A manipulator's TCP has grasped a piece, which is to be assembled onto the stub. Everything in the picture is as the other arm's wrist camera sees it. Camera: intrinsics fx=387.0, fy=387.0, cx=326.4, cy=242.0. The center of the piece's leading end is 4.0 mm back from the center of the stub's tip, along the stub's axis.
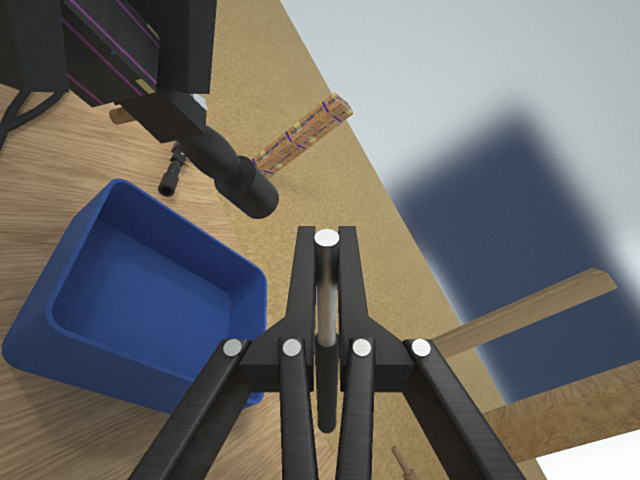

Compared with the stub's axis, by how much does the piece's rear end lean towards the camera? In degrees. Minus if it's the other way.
26

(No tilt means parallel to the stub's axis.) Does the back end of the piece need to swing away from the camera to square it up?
Yes

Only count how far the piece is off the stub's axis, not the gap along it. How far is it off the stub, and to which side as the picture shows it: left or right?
20 mm to the left

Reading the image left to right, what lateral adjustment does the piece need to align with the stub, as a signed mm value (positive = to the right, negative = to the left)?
+20 mm

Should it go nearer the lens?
Yes

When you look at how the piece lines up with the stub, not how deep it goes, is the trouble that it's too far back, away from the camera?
Yes

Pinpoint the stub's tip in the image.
(326, 237)

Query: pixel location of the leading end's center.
(260, 200)

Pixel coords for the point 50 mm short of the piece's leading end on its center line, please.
(167, 111)

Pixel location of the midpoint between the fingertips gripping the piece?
(96, 81)

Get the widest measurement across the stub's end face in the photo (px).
24 px

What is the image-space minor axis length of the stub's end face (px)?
17 px

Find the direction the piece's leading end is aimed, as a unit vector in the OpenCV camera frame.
[0.24, 0.28, 0.93]

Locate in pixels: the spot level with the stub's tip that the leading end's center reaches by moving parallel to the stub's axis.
(262, 210)

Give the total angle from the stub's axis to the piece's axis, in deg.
31°
